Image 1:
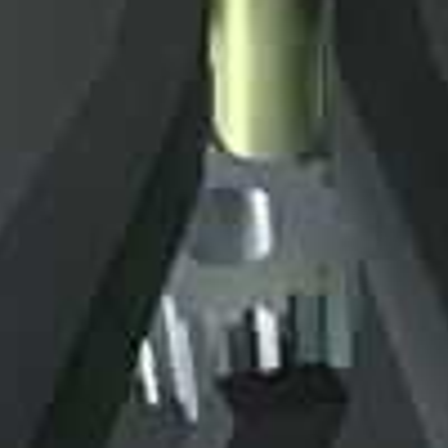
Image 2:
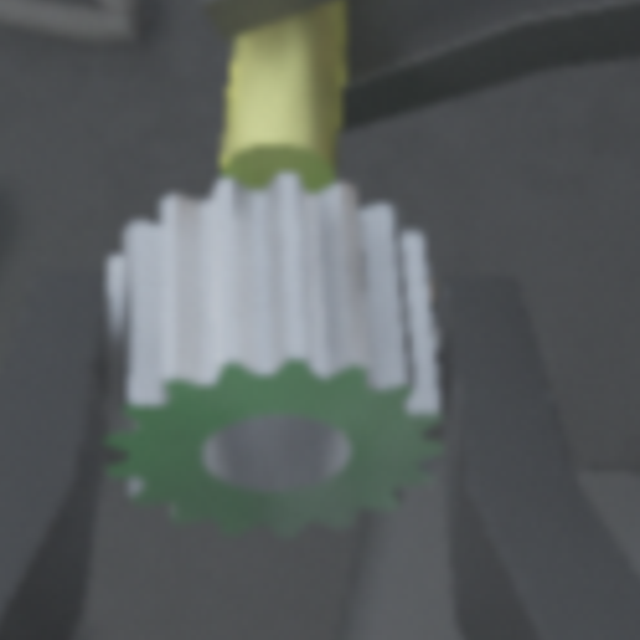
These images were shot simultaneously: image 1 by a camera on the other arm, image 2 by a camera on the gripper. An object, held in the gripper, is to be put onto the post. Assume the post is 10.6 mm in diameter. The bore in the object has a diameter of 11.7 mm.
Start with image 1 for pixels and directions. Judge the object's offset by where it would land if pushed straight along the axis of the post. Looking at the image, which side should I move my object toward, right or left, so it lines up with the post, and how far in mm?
Right, 4.5 mm
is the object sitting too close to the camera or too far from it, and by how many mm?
too close to the camera, 2.1 mm
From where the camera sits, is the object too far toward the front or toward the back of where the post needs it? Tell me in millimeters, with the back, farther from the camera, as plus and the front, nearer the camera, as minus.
-2.1 mm
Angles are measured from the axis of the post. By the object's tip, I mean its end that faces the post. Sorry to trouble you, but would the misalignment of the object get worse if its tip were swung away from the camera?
Yes
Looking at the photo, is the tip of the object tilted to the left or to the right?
To the left.
